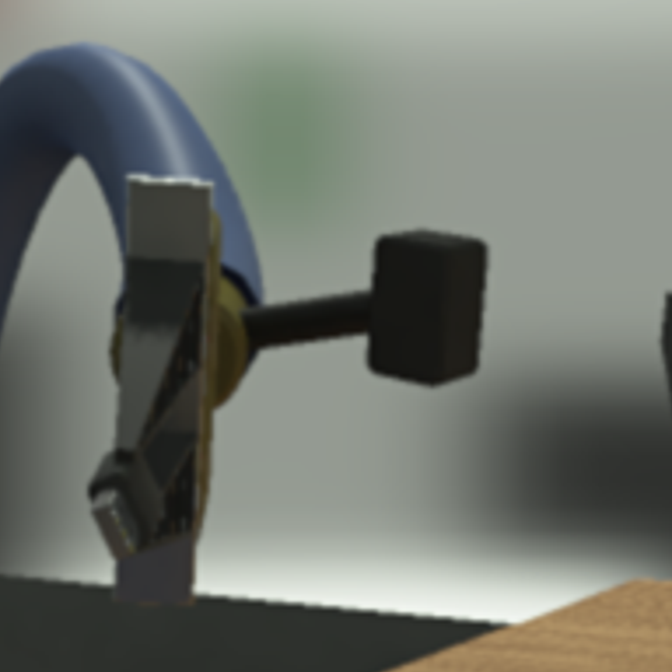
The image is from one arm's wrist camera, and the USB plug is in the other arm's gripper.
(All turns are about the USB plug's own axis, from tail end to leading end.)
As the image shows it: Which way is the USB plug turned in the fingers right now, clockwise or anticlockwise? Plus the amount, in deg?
27° anticlockwise
